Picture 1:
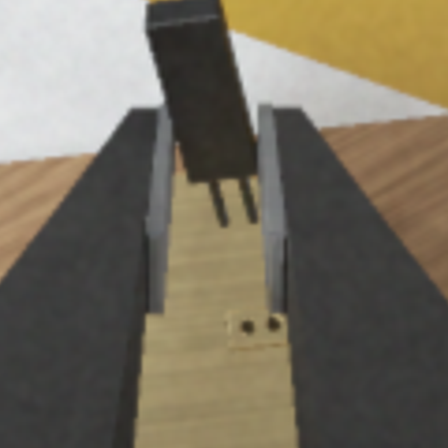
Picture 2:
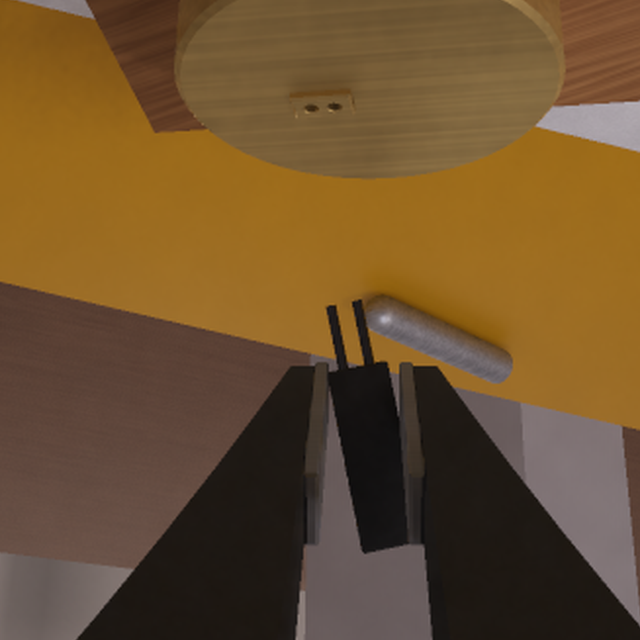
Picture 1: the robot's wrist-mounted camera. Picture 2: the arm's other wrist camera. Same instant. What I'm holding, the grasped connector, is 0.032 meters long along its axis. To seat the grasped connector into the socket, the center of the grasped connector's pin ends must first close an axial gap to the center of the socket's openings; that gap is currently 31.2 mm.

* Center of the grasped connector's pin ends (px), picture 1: (238, 221)
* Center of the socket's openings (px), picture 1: (261, 324)
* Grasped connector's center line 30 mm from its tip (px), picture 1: (184, 21)
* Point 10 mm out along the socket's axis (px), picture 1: (262, 291)
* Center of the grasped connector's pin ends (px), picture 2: (343, 303)
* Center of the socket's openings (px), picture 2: (322, 108)
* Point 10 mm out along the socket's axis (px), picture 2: (321, 168)
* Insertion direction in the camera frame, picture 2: [0.00, -0.88, 0.47]
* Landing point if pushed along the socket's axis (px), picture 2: (345, 104)
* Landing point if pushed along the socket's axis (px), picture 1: (236, 332)
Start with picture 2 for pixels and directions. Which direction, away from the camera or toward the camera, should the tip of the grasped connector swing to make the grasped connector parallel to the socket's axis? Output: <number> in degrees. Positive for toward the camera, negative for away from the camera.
-17
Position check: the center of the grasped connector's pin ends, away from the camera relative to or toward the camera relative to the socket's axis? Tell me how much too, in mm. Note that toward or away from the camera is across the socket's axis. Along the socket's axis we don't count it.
Toward, 1 mm
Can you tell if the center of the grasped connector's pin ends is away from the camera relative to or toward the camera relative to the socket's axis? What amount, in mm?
Toward, 1 mm
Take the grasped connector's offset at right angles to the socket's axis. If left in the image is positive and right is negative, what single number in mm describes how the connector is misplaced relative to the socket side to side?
-3 mm
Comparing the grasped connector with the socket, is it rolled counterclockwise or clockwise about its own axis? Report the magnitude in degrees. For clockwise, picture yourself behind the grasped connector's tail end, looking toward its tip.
Clockwise, 7 degrees
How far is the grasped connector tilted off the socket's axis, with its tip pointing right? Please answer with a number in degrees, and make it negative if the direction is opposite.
-12
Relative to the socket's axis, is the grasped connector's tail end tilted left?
No
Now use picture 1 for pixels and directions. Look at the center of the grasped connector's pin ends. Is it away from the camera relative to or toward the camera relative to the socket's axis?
Toward
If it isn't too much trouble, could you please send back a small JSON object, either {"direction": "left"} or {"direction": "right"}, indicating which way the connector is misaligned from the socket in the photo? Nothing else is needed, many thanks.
{"direction": "left"}
